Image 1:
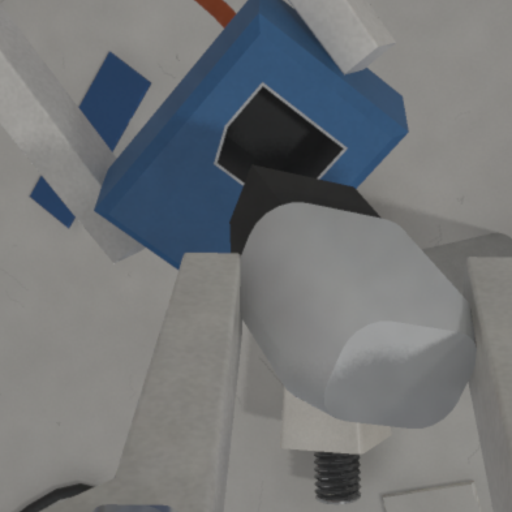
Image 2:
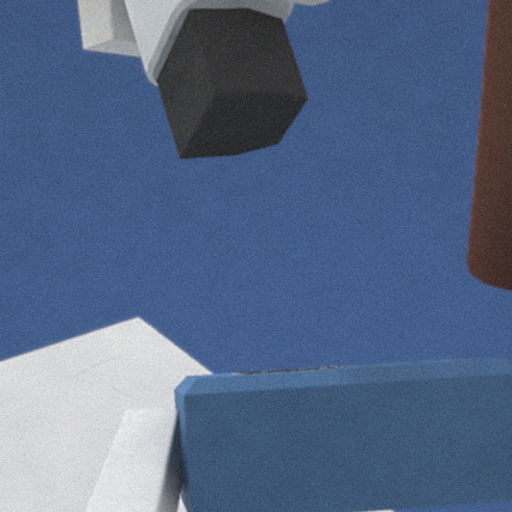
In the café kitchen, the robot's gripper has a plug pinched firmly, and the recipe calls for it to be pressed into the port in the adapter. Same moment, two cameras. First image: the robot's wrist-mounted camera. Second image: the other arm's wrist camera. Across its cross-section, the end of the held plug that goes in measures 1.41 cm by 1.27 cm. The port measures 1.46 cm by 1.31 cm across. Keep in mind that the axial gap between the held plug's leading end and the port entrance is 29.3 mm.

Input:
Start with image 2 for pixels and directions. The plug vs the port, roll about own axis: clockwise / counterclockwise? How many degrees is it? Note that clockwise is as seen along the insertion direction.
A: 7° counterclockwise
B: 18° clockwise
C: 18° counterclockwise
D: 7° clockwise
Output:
C
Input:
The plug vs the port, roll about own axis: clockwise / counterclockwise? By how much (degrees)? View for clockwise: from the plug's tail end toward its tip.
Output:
Counterclockwise, 18°
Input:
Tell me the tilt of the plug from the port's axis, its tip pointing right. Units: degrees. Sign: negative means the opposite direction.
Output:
13
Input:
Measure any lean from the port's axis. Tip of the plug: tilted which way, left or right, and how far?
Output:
13° to the right
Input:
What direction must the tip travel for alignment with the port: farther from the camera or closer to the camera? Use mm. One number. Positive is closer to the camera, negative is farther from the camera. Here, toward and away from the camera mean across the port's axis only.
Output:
-1.0
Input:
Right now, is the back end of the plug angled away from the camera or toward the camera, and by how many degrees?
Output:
Away from the camera, 18 degrees
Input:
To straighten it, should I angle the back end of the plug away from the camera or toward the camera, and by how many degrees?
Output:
Toward the camera, 18 degrees
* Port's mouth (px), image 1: [274, 151]
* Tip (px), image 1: [284, 221]
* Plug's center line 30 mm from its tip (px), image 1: [386, 355]
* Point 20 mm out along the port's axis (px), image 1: [270, 212]
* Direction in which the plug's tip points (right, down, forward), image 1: [-0.37, -0.49, 0.78]
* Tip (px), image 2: [246, 126]
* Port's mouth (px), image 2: [292, 370]
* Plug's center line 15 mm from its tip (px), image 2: [212, 18]
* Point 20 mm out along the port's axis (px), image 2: [281, 204]
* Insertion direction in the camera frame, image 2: [0.06, 1.00, 0.06]
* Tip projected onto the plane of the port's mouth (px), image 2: [262, 372]
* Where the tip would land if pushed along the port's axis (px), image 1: [287, 129]
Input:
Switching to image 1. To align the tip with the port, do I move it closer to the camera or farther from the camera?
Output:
Farther
